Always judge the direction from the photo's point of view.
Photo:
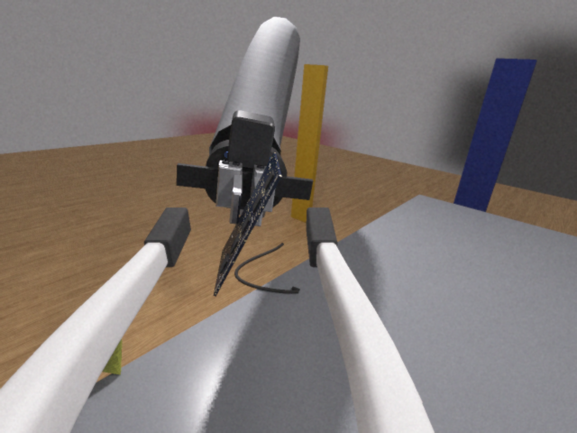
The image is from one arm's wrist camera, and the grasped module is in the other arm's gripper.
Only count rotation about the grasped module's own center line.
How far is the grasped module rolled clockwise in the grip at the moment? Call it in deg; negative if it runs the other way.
20
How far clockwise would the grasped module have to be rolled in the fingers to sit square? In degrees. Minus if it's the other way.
-20
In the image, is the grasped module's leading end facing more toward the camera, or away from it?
toward
